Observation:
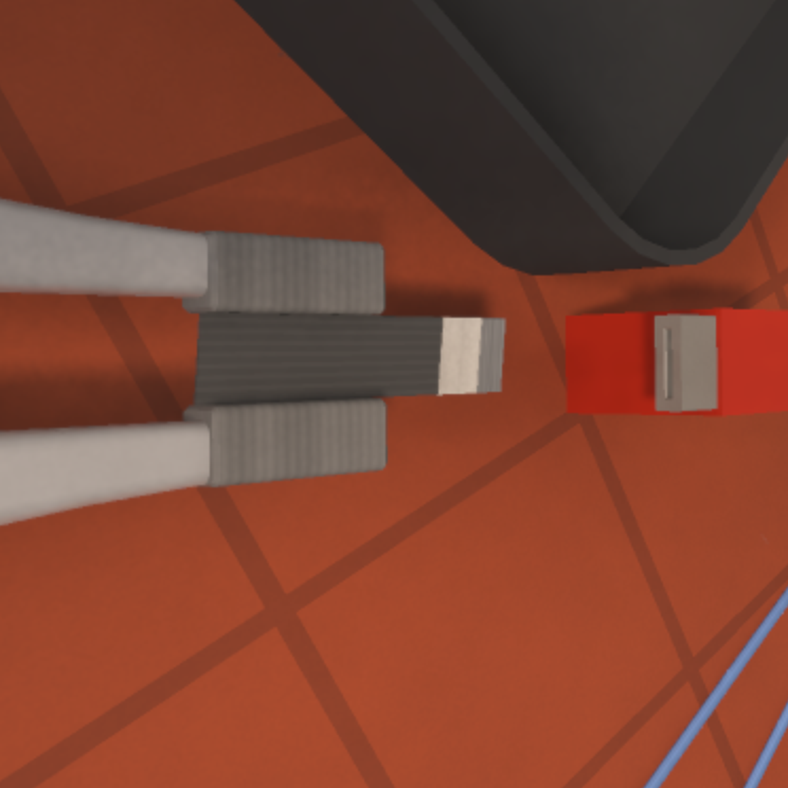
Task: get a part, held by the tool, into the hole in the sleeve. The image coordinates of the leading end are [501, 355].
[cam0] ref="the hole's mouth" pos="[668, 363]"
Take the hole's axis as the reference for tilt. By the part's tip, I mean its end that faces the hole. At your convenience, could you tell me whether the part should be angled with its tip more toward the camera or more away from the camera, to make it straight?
Toward
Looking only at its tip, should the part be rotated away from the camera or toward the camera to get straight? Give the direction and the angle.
Toward the camera, 4.2°
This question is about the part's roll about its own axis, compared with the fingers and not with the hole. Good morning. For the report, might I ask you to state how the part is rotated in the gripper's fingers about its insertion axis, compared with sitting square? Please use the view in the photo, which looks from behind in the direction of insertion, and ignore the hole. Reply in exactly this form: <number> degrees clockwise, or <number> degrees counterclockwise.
7.0 degrees clockwise
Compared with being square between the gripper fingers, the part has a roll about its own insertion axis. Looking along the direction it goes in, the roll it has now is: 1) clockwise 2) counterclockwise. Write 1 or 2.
1
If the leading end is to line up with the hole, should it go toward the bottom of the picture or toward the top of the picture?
down
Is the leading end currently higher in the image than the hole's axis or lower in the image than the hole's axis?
higher
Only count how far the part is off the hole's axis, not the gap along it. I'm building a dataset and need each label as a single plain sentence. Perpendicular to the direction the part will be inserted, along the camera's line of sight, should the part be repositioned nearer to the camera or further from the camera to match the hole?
It should be repositioned nearer to the camera.
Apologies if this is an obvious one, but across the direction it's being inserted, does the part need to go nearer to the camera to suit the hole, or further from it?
nearer
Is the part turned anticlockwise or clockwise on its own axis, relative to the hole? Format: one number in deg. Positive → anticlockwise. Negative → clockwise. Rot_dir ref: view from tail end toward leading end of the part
-7.0
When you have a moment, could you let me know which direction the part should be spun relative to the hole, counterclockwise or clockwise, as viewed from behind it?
Counterclockwise
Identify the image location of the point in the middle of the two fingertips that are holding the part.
[370, 356]
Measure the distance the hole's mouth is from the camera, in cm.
19.3 cm
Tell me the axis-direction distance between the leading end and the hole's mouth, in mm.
28.2 mm
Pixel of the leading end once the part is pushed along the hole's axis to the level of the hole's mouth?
[653, 353]
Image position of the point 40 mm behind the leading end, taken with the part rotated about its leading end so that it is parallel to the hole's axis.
[188, 358]
